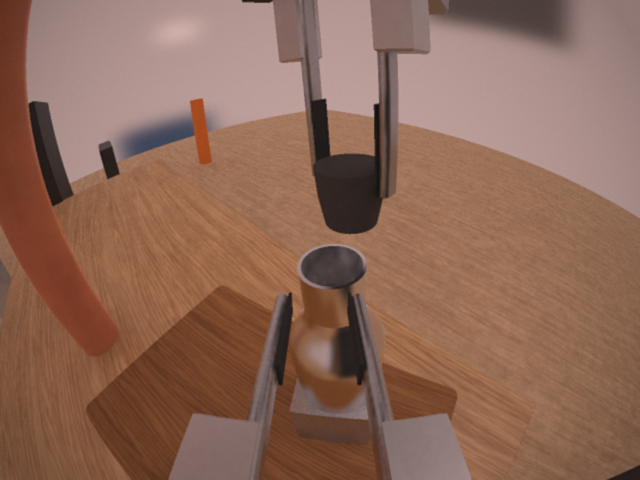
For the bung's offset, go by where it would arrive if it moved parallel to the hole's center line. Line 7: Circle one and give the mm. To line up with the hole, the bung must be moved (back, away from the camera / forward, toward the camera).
Forward, toward the camera, 10.2 mm
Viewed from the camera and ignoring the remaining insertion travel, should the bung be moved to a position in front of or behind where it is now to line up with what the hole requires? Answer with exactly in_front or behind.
in_front
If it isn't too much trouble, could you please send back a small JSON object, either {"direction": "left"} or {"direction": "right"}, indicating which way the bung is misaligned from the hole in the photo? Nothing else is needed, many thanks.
{"direction": "right"}
